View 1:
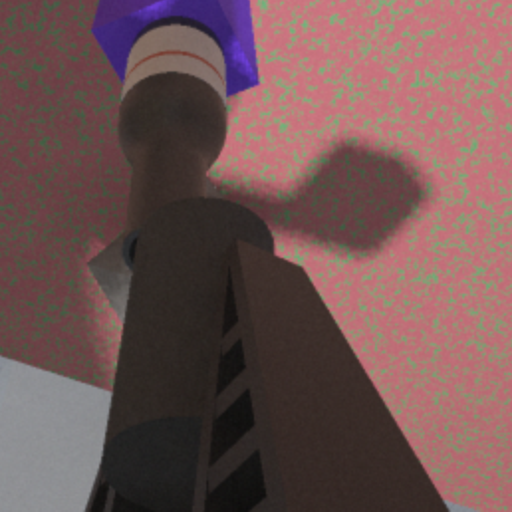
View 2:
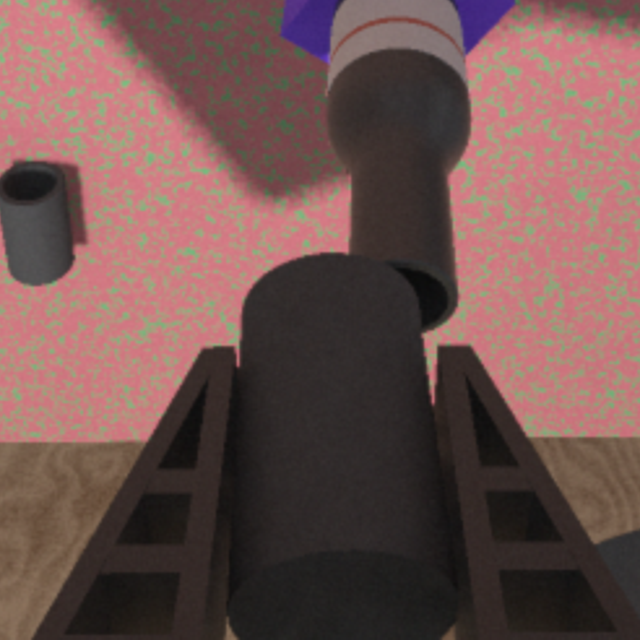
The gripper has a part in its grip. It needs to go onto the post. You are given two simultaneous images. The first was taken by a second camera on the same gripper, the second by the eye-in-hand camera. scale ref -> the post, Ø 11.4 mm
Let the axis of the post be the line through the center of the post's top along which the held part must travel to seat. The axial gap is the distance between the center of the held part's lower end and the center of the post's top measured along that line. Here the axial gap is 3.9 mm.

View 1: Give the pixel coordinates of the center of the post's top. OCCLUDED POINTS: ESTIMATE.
[163, 253]

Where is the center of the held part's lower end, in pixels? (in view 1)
[205, 246]

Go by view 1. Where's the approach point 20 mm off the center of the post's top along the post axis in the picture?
[155, 384]

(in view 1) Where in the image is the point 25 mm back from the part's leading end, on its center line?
[193, 438]

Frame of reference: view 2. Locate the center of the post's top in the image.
[402, 300]

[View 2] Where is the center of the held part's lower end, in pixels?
[330, 313]

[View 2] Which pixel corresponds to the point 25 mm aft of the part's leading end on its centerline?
[341, 571]

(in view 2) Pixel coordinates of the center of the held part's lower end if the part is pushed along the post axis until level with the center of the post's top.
[331, 283]

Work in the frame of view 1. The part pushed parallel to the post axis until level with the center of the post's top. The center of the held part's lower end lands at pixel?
[205, 225]

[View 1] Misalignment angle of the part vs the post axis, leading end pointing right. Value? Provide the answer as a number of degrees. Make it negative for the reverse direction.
3

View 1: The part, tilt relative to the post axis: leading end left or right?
Right

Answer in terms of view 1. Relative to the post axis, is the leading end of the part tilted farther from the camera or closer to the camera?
Closer

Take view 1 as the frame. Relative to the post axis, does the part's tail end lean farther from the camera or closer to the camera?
Farther

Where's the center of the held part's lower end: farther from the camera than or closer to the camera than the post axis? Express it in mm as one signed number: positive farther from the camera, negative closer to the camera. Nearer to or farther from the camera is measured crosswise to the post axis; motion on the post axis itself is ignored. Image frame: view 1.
-5.3

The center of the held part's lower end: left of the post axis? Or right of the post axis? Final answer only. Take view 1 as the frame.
Right

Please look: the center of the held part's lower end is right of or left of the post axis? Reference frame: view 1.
Right
